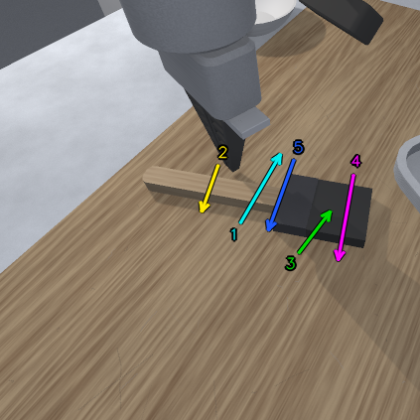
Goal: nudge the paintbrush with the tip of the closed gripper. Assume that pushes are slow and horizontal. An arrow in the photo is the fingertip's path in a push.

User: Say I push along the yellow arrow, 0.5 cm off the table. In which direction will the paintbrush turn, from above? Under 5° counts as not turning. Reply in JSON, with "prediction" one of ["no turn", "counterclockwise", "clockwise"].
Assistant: {"prediction": "counterclockwise"}
